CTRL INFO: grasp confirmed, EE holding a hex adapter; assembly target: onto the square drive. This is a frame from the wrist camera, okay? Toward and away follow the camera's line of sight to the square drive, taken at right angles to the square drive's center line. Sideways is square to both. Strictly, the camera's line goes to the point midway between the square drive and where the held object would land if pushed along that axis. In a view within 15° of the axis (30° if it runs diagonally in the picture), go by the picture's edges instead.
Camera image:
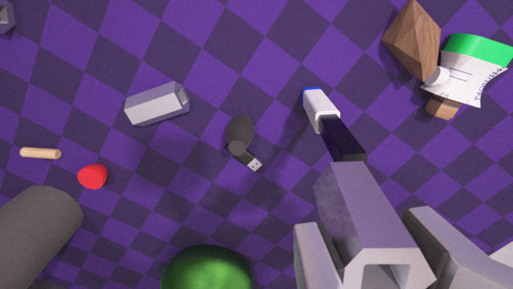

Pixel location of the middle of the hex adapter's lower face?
x=344, y=184
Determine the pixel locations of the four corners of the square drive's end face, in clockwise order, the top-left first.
x=342, y=154, x=368, y=153, x=365, y=174, x=340, y=176
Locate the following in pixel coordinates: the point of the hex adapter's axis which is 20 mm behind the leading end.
x=356, y=213
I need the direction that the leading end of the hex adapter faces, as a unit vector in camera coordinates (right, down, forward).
[0.06, -0.43, 0.90]
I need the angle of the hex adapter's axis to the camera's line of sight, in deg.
37
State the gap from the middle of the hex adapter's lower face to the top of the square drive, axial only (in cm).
1.10
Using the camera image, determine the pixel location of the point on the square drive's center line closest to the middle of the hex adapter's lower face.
x=361, y=177
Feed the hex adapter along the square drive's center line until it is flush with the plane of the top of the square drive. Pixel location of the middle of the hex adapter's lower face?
x=337, y=171
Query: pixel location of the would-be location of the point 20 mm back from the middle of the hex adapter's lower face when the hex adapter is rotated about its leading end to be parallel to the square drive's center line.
x=358, y=214
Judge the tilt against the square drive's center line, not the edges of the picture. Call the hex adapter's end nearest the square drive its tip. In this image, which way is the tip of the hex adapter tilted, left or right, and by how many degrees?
Right, 2 degrees
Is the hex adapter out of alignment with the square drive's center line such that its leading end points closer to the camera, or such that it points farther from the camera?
farther
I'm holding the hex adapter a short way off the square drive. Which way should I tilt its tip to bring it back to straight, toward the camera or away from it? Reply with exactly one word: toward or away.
toward
